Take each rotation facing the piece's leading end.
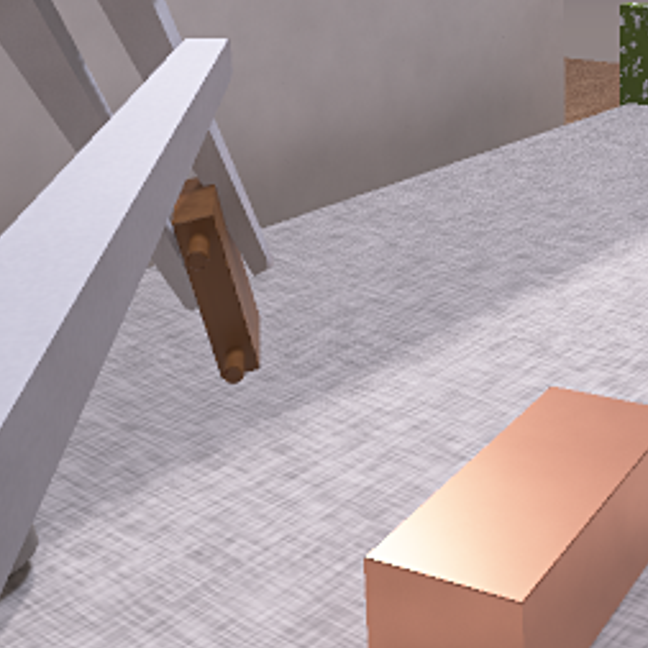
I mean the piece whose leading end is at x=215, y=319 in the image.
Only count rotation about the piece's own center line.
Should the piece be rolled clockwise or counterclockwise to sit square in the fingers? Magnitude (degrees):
17.0° counterclockwise
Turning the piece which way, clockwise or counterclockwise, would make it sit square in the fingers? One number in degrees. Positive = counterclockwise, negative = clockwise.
17.0
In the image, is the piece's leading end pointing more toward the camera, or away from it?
toward
